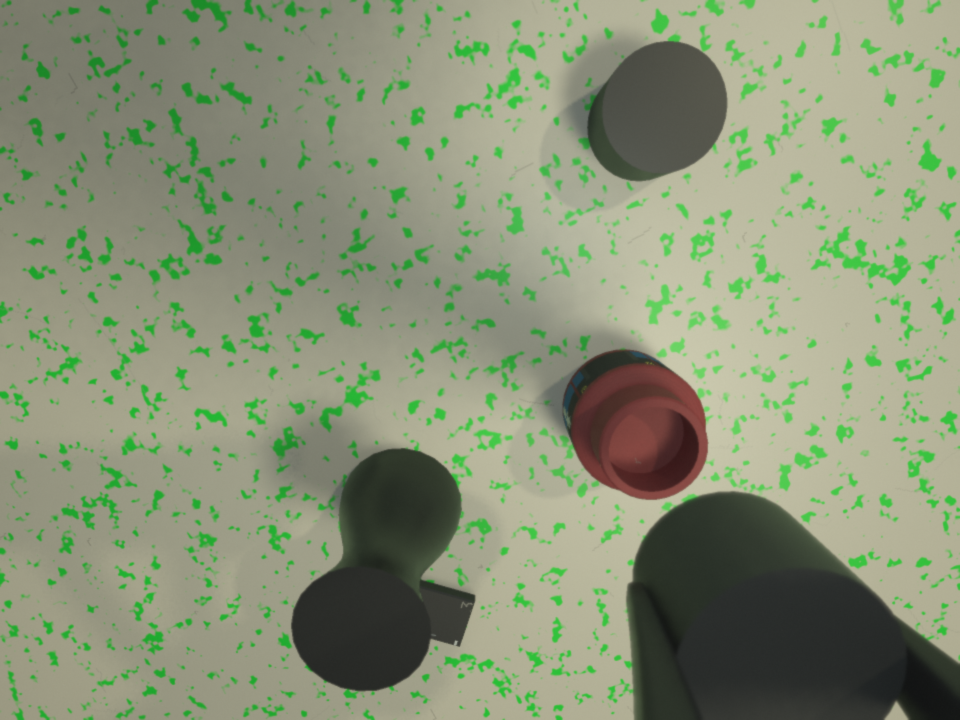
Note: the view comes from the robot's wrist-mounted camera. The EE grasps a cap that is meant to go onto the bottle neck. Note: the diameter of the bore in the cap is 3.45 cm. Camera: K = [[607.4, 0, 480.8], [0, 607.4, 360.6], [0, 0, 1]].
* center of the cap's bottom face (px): (721, 574)
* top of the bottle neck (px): (653, 449)
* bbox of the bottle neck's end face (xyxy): [601, 399, 706, 498]
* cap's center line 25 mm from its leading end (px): (777, 654)
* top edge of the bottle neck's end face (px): (657, 399)
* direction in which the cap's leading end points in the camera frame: [0.01, -0.21, 0.98]
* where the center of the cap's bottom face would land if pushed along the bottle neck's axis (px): (647, 465)
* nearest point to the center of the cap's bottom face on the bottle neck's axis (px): (731, 551)
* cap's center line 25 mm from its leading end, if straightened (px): (776, 654)
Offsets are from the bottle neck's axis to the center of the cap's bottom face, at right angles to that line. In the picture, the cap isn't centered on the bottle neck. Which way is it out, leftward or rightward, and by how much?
Leftward, 1.7 mm
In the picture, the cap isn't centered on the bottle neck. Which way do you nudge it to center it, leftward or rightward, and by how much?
Rightward, 1.7 mm
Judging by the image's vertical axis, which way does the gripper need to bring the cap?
Up
